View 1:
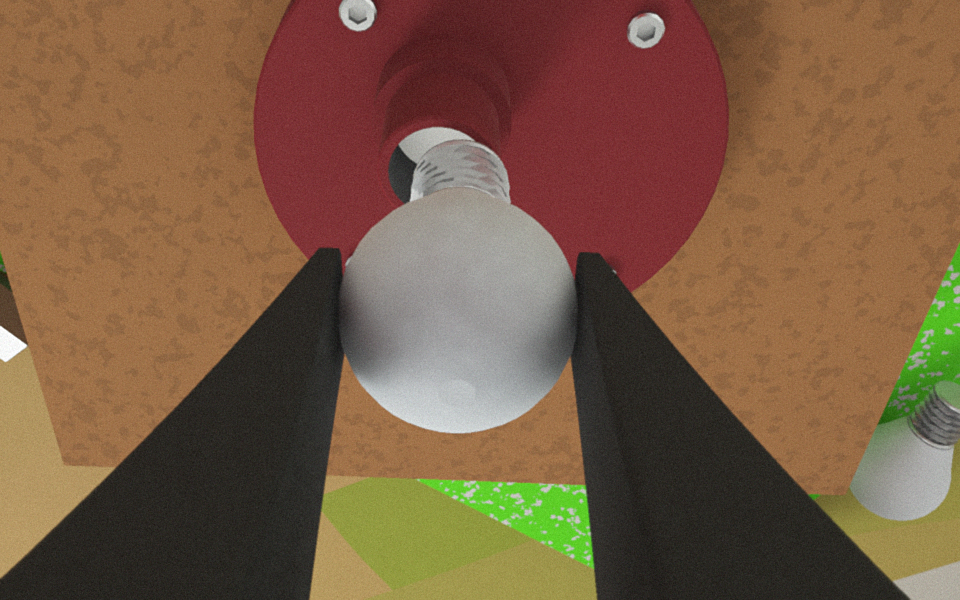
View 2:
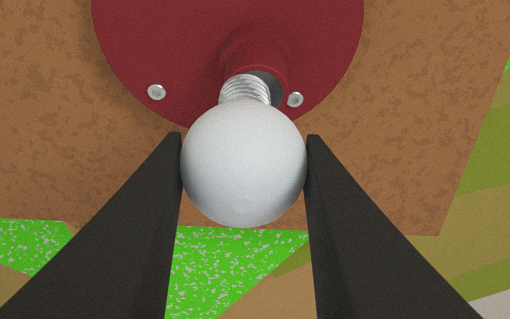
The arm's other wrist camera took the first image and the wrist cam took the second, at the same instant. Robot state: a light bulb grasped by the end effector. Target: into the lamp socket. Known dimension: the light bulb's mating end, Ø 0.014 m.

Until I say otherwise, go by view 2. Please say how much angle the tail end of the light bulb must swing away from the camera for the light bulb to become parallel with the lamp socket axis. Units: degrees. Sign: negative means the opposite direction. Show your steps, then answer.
If it were straight, the light bulb would be seen about 29° from end-on
It's seen about 29° from end-on
Its tail end leans 29 - 29 = 0°
Answer: 0
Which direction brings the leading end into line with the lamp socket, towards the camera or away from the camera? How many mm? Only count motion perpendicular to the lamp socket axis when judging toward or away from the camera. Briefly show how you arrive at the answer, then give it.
View 2: leading end at (244, 95), lamp socket at (256, 95)
View 1: leading end at (460, 179), lamp socket at (439, 173)
Let g be the gap along the axis, d the offset away from view 2's camera, and s the offset to the right in view 2
s ≈ -3.1 mm
In view 2 it looks 0.1 mm out along the axis: 0.48 g + 0.88 d + 0.02 s = 0.1
In view 1 it looks 0.7 mm out along the axis: 0.5 g - 0.87 d + 0.06 s = 0.7
Solving: g = 1.1 mm, d = -0.4 mm
Answer: Away, 0.4 mm
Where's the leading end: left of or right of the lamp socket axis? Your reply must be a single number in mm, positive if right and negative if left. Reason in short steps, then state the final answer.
Leading end at (244, 95), lamp socket at (256, 95)
Gap along the axis ≈ 1.1 mm
Pushed straight in, it lands at (244, 93)
Its miss has a component of 11.4 px left
Scale that way ≈ 3.66 px/mm
Offset = 11.4 / 3.66 = 3.1 mm
Answer: -3.1
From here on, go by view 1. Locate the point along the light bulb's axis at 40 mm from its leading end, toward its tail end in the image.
(457, 363)
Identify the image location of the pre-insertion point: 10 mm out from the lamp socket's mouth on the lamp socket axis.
(437, 210)
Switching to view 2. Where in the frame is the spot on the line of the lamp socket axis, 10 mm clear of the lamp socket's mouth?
(256, 113)
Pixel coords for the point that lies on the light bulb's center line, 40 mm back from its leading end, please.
(243, 190)
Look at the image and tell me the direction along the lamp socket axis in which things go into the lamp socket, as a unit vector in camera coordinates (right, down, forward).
[-0.01, -0.59, 0.81]
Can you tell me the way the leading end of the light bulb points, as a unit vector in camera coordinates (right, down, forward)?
[-0.01, -0.59, 0.81]
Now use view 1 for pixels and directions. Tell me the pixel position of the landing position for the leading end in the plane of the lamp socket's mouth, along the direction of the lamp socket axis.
(460, 176)
